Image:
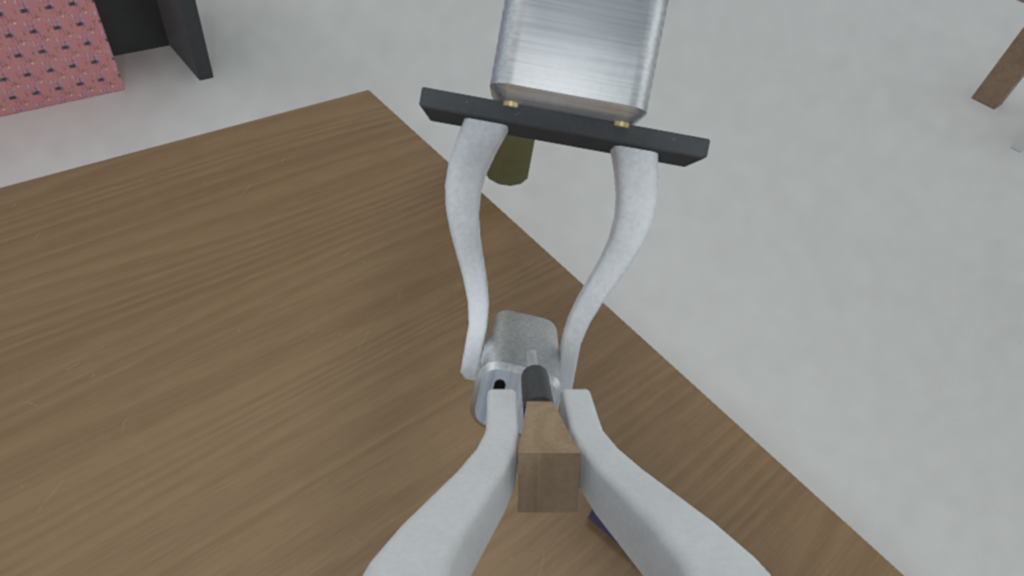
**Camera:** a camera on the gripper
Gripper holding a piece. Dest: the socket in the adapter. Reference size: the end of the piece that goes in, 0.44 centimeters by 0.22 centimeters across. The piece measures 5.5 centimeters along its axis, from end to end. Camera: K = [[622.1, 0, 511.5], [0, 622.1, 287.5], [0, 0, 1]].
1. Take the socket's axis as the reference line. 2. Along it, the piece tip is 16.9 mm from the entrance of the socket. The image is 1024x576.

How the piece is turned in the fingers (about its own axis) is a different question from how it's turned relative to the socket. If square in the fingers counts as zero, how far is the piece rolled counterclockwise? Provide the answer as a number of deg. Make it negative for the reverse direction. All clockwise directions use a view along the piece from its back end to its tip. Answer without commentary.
0
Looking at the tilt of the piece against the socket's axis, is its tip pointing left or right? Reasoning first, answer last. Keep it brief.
Tip at (531, 356)
50 mm back along its center line: (545, 464)
If it were straight, that would be at (527, 458)
The difference has a component of 19.1 px right
At about 5.85 px/mm, that's 19.1 / 5.85 = 3.3 mm
Its back end leans asin(3.3 / 50) = 4° that way, so its tip points left
Answer: left
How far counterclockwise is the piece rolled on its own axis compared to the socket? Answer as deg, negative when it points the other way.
+12
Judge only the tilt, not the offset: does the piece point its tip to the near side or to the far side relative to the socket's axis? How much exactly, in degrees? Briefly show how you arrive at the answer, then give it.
Tip at (531, 356)
50 mm back along its center line: (545, 464)
If it were straight, that would be at (527, 458)
The difference has a component of 4.2 px to the far side
At about 5.26 px/mm, that's 4.2 / 5.26 = 0.8 mm
Its back end leans asin(0.8 / 50) = 1° that way, so its tip points to the near side
Answer: near side, 1°
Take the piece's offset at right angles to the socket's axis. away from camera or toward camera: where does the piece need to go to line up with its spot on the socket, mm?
away from camera, 16.8 mm
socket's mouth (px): (499, 388)
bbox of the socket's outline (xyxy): [493, 380, 504, 396]
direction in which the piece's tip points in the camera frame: [-0.02, -0.27, 0.96]
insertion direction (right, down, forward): [0.04, -0.24, 0.97]
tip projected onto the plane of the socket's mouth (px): (532, 334)
